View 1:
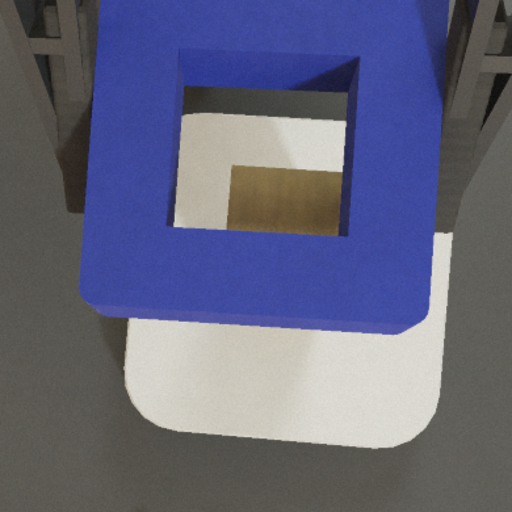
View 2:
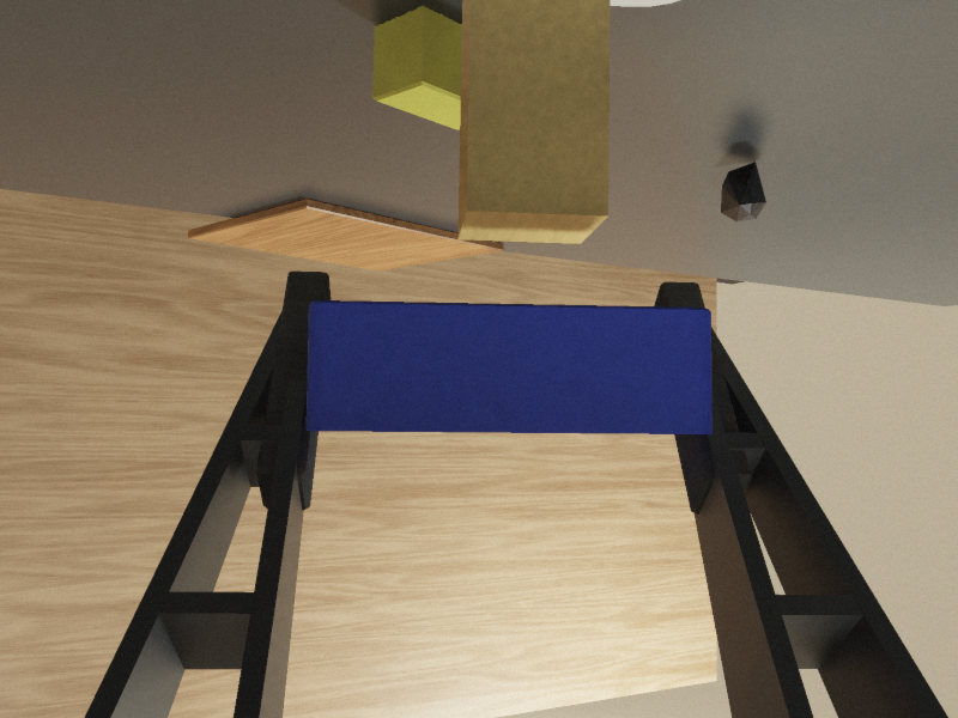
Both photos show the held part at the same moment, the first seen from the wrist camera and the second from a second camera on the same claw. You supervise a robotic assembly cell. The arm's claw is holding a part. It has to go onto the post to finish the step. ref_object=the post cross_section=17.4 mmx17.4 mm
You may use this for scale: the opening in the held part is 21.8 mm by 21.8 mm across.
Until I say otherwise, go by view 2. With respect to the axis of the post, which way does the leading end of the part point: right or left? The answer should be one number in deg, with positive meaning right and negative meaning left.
0
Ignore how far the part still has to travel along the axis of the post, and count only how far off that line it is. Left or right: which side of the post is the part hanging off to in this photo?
left
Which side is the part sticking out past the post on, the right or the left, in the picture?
left
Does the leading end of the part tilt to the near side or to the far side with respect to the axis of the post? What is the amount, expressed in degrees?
0°
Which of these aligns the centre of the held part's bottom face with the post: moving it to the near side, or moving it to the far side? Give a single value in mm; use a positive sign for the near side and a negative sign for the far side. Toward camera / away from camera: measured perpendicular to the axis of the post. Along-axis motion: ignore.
-5.2
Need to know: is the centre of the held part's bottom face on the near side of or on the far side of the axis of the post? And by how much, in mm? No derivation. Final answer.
near side, 5.2 mm
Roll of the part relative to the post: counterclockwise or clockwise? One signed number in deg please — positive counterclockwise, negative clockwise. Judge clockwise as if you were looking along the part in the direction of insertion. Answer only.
1
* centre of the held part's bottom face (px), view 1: (259, 169)
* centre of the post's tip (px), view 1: (286, 227)
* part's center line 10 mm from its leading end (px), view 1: (261, 148)
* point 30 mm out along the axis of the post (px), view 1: (297, 176)
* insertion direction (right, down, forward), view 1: [0.09, 0.03, 1.00]
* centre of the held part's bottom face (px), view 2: (496, 326)
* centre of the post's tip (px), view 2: (528, 228)
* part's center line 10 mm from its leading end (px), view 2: (495, 406)
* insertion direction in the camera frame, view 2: [0.02, -1.00, 0.07]
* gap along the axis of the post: 13.5 mm
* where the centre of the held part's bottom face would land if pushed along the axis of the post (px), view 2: (498, 219)
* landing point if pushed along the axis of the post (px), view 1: (258, 193)
